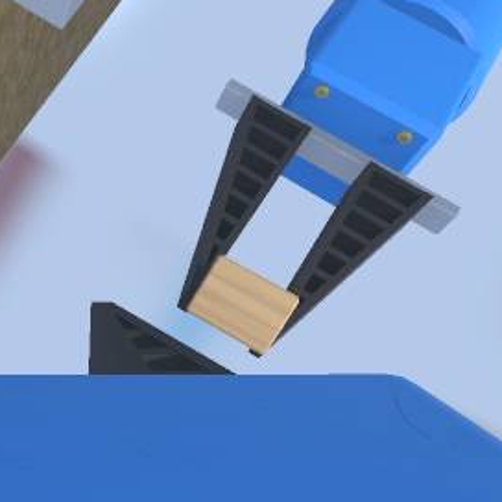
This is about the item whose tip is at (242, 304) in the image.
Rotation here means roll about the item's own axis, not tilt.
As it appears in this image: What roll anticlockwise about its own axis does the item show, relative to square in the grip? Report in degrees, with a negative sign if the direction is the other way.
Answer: 2
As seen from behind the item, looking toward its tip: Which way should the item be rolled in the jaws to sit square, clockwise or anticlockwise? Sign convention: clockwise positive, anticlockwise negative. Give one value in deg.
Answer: -2
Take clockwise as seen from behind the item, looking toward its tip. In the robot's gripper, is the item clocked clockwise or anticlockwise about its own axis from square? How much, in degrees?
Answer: Clockwise, 2°
